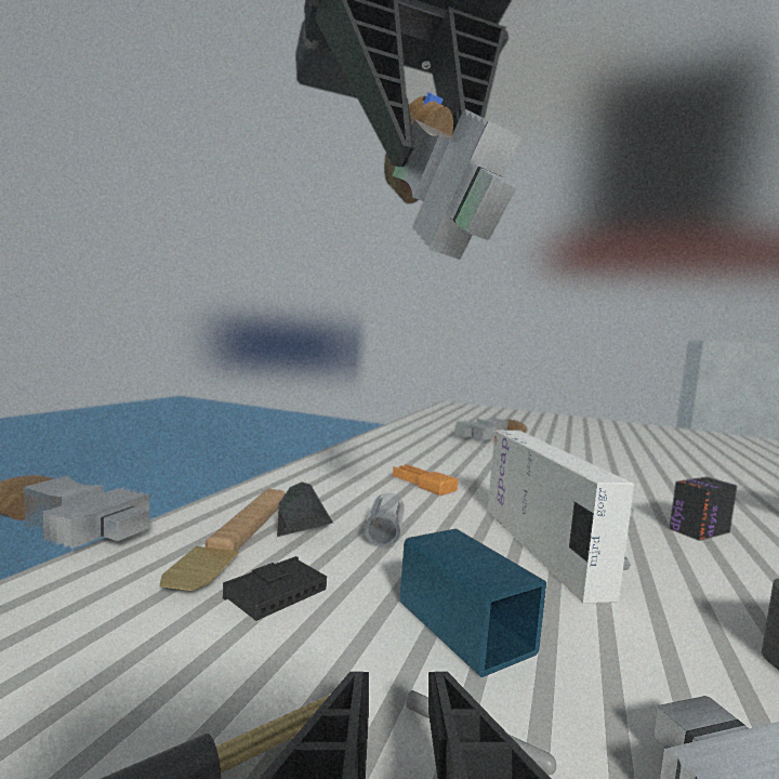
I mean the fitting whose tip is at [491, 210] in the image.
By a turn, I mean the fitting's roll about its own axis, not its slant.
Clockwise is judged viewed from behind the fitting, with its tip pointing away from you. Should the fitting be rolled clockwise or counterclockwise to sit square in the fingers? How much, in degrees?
9° clockwise
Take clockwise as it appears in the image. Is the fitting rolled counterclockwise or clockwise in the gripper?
clockwise
